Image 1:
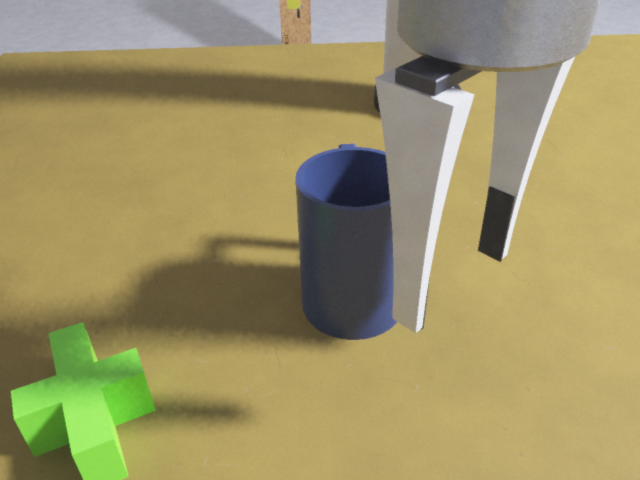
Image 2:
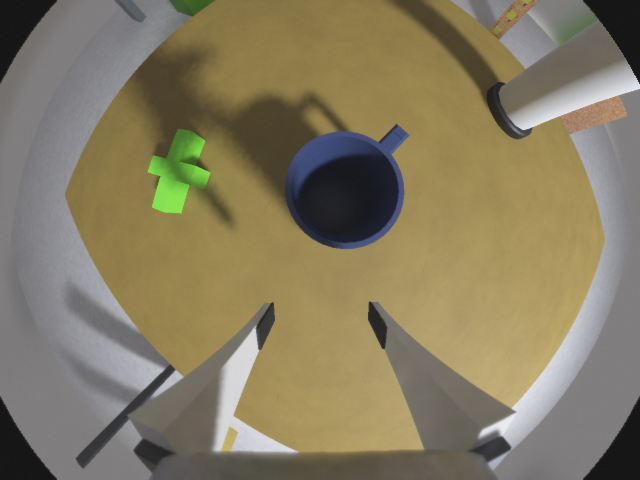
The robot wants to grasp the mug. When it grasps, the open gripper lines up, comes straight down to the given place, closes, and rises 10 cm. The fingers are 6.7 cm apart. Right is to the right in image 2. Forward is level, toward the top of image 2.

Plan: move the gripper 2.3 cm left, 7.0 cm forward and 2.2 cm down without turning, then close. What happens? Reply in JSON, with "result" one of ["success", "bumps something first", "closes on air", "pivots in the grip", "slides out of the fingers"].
{"result": "success"}
